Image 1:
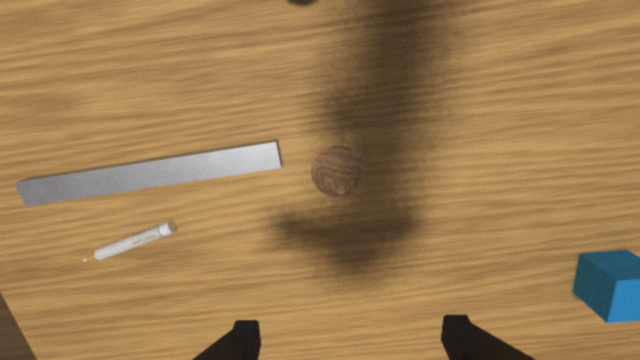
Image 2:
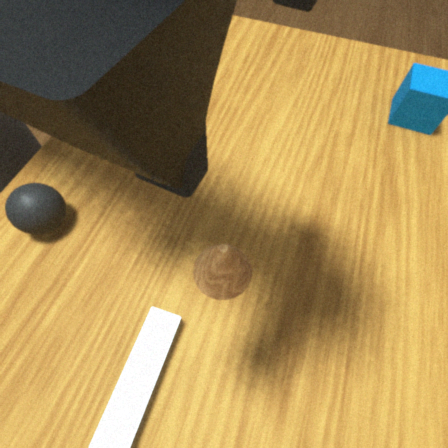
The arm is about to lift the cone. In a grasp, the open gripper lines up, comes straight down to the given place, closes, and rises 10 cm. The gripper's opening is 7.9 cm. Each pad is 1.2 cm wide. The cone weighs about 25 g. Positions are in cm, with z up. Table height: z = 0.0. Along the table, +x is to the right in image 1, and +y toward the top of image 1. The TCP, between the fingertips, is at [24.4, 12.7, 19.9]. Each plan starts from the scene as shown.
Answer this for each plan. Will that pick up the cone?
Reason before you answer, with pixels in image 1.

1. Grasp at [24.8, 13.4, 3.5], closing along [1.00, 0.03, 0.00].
Open fingertips: [295, 185] and [384, 183]
Their height above the table: 3.5 cm
Way in: clear.
The fingers overlap it by 1.4 cm from their tips.
Width at the pads: 1.9 cm
Once gripped, the pads press on it about 25° from head-on.
Weight: about 25 g
Center of mass: [338, 176], 0.1 cm horizontally from the middle of where it's gripped
The pads can hold that.
Answer: Yes.

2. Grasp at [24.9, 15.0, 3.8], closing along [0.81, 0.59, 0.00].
Open fingertips: [304, 193] and [380, 142]
Their height above the table: 3.8 cm
Way in: clear.
The fingers overlap it by 0.5 cm from their tips.
They only catch its edge, so the first finger pushes it aside.
Answer: No.

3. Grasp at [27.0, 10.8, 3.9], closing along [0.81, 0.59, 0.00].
Open fingertips: [327, 235] and [400, 189]
Their height above the table: 3.9 cm
Way in: clear.
Between the pads: nothing. They close 1.9 cm to the side of it.
Answer: No.

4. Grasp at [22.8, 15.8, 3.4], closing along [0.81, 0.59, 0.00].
Open fingertips: [281, 183] and [354, 131]
Their height above the table: 3.4 cm
Way in: clear.
Between the pads: nothing. They close 1.4 cm to the side of it.
Answer: No.

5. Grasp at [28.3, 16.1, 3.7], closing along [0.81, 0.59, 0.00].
Open fingertips: [343, 181] and [421, 129]
Their height above the table: 3.7 cm
Way in: a finger hits the cone at [344, 192].
Answer: No.
